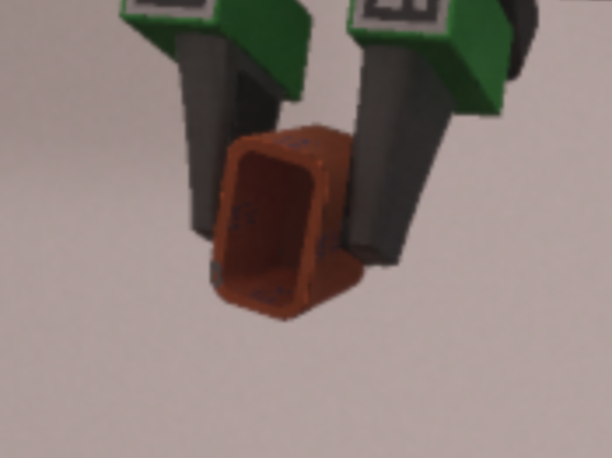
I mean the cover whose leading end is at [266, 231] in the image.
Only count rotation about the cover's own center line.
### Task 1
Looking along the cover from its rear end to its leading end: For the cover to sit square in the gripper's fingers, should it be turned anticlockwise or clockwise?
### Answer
Clockwise
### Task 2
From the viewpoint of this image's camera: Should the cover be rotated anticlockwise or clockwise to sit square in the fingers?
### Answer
Anticlockwise
